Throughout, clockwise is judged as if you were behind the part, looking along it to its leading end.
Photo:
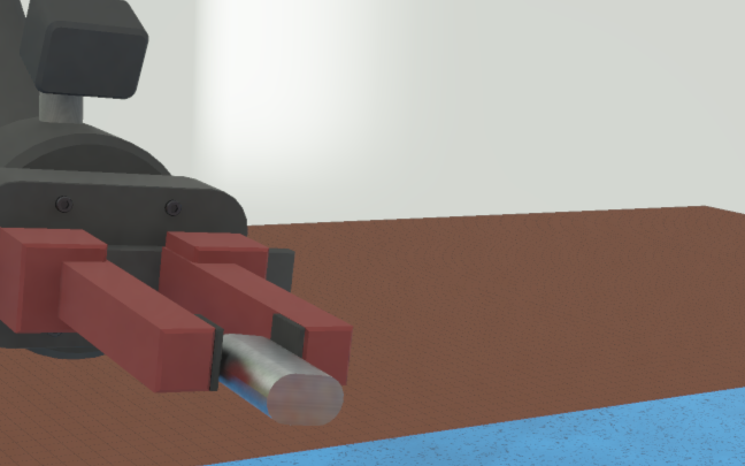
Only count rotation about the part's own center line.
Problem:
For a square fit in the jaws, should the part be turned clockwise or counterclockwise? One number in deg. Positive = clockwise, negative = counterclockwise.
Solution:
5
